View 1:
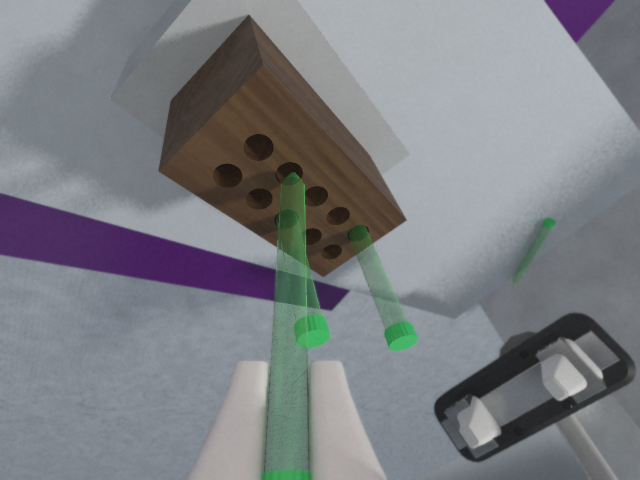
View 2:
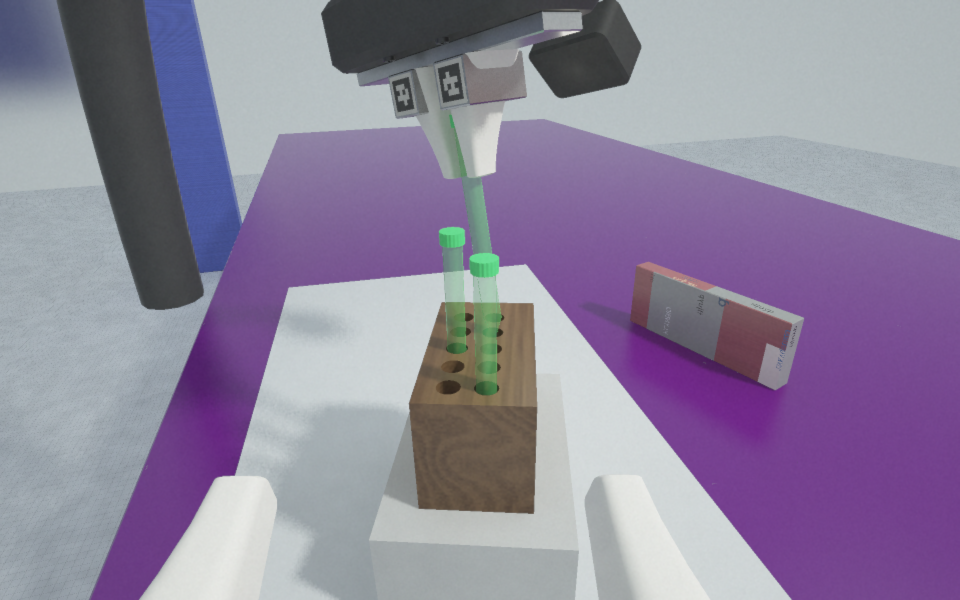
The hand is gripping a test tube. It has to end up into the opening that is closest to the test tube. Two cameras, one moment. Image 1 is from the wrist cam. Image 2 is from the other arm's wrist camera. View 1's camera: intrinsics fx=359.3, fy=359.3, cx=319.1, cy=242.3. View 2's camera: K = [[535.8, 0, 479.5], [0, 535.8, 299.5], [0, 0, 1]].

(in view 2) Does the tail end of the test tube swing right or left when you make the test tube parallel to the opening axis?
Right
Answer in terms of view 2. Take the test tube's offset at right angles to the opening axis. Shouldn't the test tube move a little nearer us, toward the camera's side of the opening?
No
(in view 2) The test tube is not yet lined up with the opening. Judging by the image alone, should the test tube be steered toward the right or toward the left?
Toward the left
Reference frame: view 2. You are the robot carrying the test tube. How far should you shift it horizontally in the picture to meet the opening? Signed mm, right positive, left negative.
-1.0 mm
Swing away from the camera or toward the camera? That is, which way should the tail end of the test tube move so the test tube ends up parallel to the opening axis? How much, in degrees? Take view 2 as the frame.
Toward, 6°
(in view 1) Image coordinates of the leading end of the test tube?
(293, 174)
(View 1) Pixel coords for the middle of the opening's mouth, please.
(289, 174)
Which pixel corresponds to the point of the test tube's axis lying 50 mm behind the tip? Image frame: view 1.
(290, 287)
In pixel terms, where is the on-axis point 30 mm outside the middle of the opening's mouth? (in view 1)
(304, 231)
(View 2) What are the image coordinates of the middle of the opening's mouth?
(492, 332)
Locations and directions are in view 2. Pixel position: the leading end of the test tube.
(494, 332)
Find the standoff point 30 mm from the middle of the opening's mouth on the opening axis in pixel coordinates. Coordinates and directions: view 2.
(492, 272)
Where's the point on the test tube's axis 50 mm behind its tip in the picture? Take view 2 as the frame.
(478, 227)
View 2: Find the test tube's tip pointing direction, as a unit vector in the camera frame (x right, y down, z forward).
[0.15, 0.94, 0.32]
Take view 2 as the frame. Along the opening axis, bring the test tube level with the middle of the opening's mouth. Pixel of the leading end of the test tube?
(494, 333)
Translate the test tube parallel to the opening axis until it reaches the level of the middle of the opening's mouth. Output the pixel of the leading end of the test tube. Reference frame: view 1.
(293, 173)
